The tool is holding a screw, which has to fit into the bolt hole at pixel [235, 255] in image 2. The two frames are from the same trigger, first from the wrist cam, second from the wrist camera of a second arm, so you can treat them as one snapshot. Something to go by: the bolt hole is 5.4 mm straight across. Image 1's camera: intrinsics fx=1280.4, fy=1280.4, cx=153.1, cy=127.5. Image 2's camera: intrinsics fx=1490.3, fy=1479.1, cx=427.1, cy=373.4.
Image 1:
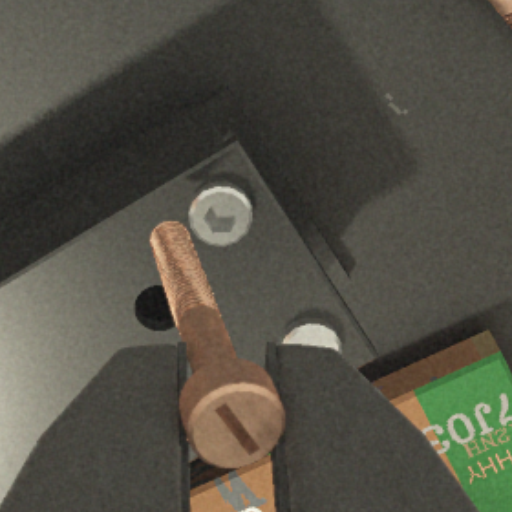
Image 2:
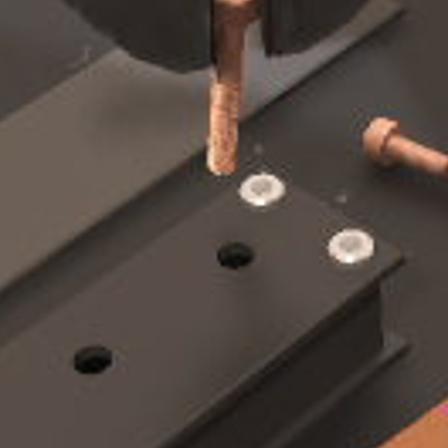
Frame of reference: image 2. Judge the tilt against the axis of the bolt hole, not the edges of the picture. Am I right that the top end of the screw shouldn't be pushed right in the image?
Yes
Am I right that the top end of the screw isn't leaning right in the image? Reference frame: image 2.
No
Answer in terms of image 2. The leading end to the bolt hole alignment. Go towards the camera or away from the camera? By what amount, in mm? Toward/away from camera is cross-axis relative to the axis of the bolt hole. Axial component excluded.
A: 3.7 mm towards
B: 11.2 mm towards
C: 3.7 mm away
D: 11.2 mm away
B
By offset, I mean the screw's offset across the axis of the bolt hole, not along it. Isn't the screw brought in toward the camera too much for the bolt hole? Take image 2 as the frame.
No
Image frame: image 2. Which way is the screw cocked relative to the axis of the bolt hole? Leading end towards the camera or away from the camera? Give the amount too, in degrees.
Away, 3.6°
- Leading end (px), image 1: (169, 238)
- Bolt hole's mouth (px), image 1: (159, 308)
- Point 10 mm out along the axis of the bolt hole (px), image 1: (160, 352)
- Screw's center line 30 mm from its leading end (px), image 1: (231, 412)
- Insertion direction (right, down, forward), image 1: [0.00, -0.30, 0.95]
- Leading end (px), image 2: (221, 165)
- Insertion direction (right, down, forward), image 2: [0.01, 0.65, 0.76]
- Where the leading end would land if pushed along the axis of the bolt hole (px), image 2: (227, 203)
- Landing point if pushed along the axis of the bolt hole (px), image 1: (168, 210)
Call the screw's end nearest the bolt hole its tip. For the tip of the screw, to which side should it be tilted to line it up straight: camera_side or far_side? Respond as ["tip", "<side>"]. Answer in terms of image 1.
["tip", "far_side"]
